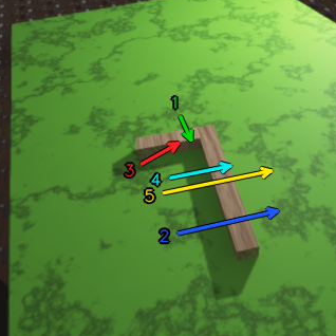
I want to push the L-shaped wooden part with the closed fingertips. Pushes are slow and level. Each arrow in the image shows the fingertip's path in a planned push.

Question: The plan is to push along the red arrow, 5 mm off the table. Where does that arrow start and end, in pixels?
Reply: From (141, 163) to (178, 143)

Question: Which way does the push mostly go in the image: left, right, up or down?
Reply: right

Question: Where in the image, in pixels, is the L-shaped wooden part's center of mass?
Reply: (205, 169)

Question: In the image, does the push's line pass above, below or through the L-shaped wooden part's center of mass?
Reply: Above it

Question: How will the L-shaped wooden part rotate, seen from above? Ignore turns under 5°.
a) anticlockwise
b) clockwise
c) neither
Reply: b
